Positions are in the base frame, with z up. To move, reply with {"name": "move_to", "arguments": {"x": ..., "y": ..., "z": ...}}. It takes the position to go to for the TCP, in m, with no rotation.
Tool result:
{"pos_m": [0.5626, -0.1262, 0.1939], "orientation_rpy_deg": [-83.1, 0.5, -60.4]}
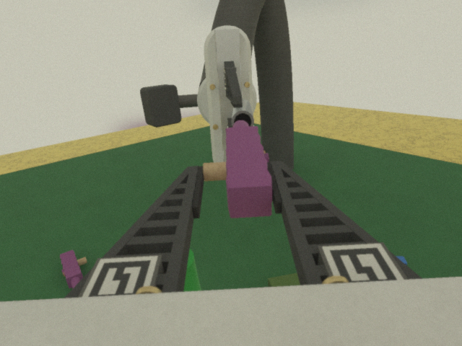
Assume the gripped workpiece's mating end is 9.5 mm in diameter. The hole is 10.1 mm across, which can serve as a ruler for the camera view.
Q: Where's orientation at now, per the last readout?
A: [-83.1, 0.5, -60.4]
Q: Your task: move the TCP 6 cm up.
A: {"name": "move_to", "arguments": {"x": 0.5626, "y": -0.1262, "z": 0.2539}}
